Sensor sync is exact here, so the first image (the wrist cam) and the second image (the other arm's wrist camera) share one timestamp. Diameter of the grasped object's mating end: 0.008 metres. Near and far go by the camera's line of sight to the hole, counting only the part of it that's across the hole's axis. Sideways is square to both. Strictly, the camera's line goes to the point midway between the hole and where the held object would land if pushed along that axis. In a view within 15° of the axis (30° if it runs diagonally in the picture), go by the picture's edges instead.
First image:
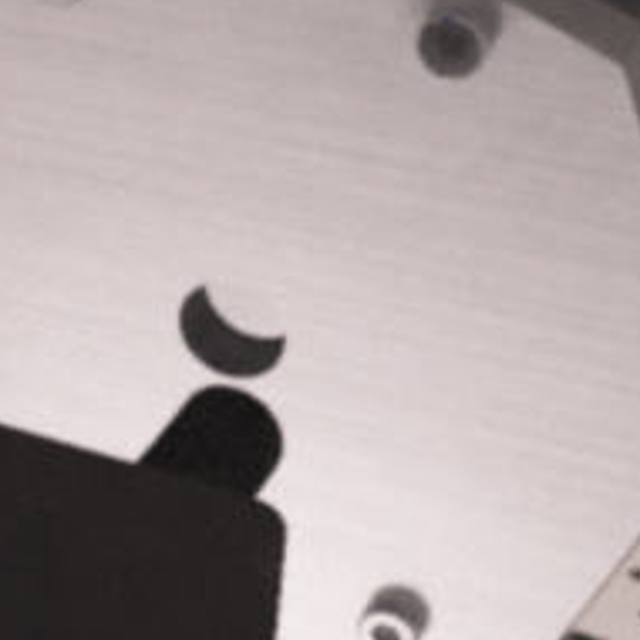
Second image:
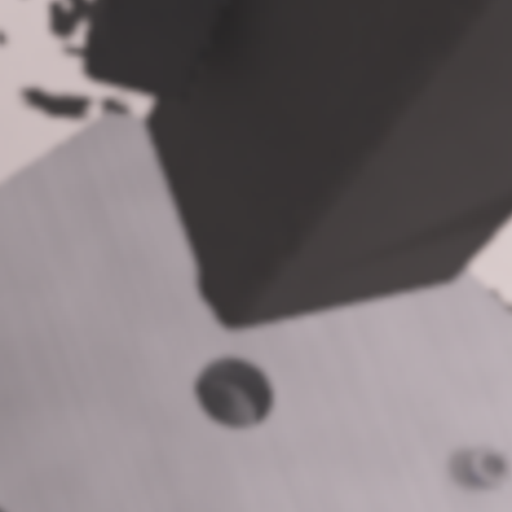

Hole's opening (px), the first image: (231, 330)
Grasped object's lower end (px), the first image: (233, 432)
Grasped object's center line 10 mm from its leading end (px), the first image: (176, 504)
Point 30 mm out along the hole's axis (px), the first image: (86, 555)
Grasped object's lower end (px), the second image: (232, 284)
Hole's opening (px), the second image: (234, 392)
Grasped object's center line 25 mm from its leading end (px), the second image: (303, 188)
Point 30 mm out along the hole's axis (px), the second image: (326, 277)
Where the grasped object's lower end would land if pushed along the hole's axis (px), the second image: (184, 351)
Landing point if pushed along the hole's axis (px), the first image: (309, 306)
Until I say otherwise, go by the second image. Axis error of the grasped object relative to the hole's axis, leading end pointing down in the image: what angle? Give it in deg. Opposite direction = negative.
-4
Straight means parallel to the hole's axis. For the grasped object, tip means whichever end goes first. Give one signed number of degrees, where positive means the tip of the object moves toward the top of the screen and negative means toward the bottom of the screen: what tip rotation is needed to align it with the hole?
-4
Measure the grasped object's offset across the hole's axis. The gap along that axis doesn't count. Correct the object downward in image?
Yes
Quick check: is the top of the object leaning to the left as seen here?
Yes.
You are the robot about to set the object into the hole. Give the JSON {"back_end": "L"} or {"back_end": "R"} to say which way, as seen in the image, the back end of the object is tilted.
{"back_end": "L"}
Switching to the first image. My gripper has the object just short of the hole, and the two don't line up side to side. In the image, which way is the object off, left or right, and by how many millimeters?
Right, 4.0 mm
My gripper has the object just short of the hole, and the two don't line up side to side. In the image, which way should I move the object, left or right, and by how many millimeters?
Left, 4.0 mm
